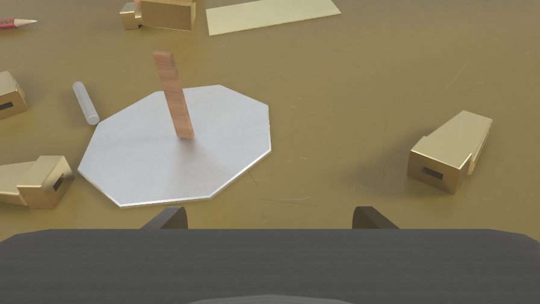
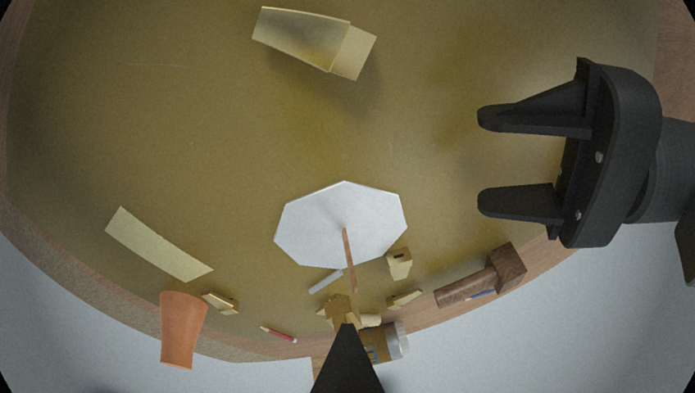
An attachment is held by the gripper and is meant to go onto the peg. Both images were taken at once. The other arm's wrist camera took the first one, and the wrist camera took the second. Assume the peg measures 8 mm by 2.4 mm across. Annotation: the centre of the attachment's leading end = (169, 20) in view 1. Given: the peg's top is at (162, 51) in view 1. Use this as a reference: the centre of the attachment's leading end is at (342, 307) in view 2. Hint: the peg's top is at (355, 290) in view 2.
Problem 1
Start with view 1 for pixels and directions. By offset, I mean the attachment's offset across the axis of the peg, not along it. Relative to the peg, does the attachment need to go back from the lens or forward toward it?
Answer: Forward toward the lens, 6.5 mm.

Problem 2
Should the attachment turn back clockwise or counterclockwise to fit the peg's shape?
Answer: clockwise

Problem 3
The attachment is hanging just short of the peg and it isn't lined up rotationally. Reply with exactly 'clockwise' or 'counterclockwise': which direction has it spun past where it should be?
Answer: counterclockwise

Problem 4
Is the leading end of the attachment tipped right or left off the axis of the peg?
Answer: left

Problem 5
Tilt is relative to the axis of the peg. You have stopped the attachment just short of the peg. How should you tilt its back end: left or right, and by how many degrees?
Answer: Left, 10.5°

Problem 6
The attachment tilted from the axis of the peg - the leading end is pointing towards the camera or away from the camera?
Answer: away

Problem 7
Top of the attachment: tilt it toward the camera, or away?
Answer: Away

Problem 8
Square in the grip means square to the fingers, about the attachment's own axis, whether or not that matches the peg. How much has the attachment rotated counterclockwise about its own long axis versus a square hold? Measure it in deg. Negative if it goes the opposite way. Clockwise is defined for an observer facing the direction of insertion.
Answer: 19.0
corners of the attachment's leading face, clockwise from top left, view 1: (149, 10), (196, 15), (191, 31), (141, 25)
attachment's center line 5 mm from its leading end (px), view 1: (168, 8)
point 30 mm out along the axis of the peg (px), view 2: (365, 342)
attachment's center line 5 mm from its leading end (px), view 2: (343, 315)
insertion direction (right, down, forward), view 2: [-0.16, -0.68, 0.72]
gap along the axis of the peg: 9.3 mm
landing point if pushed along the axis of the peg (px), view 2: (339, 292)
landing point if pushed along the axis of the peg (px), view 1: (175, 42)

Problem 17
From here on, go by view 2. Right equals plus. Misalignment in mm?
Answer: -8.6 mm
